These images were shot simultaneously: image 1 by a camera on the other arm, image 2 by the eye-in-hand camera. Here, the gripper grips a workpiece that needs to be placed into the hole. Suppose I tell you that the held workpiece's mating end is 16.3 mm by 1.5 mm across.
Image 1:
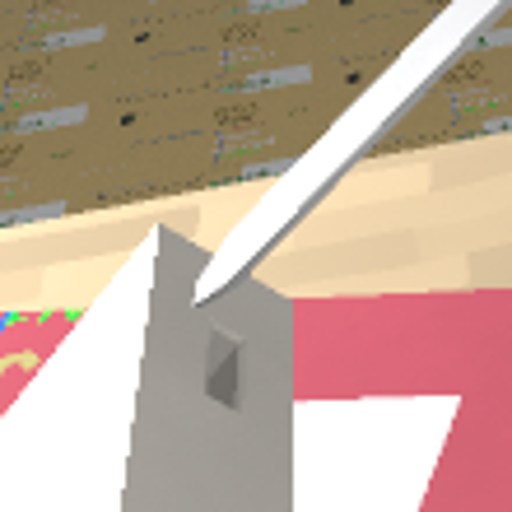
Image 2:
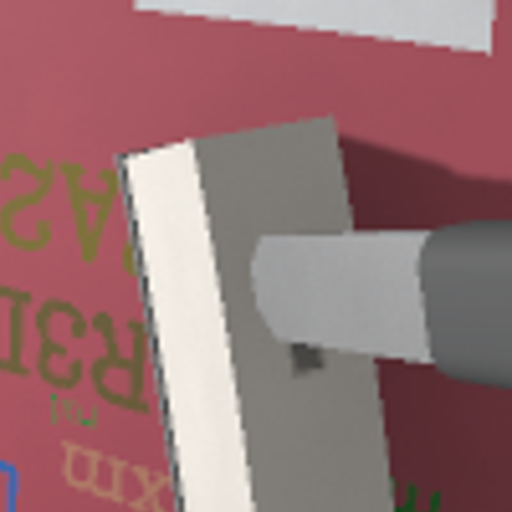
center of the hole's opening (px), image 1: (226, 365)
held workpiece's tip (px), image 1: (196, 296)
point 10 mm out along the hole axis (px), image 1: (267, 315)
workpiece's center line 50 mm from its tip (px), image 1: (429, 56)
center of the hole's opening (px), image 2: (301, 312)
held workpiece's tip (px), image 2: (255, 286)
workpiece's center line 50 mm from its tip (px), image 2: (383, 294)
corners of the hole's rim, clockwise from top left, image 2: (278, 256), (304, 251), (323, 367), (296, 373)
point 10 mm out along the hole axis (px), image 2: (319, 315)
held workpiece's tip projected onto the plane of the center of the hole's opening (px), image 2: (249, 285)
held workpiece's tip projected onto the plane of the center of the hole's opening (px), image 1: (179, 317)

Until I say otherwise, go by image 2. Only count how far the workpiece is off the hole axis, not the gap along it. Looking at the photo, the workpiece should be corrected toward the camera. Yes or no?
No

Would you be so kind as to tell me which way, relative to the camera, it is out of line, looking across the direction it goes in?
Toward the camera

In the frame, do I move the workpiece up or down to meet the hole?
down

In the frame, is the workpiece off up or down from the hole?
up

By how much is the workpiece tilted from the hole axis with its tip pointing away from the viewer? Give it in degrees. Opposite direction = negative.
-4.7

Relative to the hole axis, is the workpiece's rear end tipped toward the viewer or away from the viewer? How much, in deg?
away, 4.7°
